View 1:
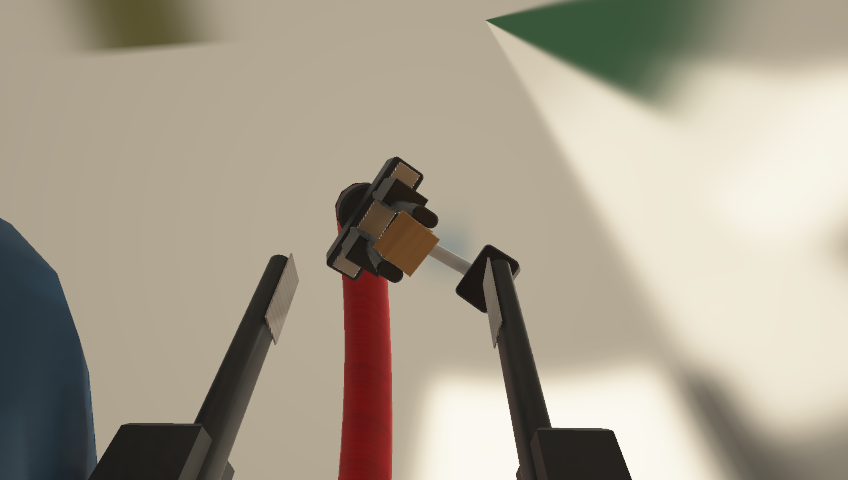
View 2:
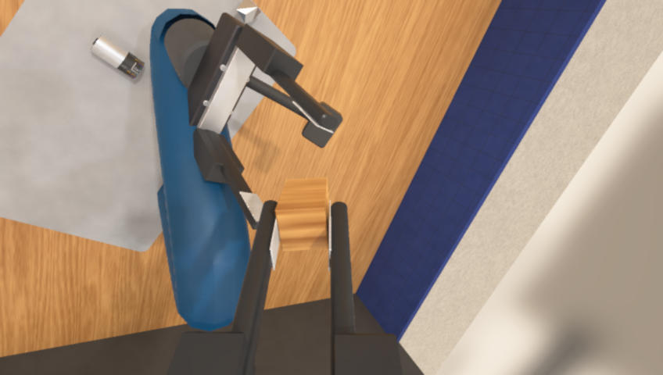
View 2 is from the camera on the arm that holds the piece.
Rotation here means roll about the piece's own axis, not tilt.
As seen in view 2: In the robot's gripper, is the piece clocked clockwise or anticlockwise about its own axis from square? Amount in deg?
anticlockwise, 6°

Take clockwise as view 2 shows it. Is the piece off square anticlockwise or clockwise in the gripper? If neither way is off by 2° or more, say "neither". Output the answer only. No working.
anticlockwise

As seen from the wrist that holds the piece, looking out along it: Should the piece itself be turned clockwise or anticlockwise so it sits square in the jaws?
clockwise

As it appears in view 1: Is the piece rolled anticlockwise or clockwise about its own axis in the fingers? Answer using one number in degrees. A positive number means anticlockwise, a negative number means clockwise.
-6
